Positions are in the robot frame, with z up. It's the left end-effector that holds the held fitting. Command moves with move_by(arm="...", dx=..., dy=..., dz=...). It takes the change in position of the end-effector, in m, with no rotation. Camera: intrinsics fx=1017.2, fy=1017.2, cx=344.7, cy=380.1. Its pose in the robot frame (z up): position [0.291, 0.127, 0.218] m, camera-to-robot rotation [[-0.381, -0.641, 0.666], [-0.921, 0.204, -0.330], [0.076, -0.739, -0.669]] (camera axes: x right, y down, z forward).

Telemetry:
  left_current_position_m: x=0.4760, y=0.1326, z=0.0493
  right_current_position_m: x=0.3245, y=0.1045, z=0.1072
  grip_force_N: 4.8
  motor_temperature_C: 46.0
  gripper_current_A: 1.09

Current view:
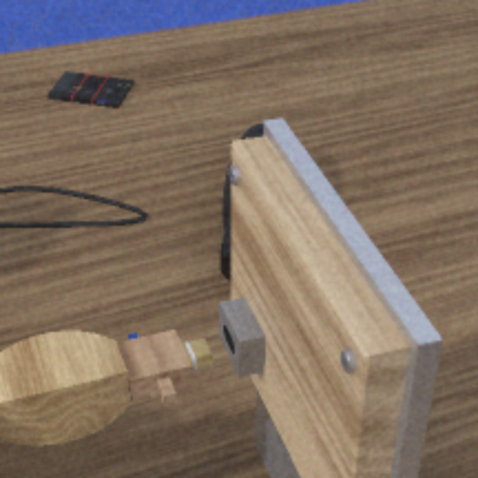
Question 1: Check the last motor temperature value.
46.0 C
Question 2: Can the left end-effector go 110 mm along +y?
move_by(arm="left", dx=0.0000, dy=0.1100, dz=0.0000)
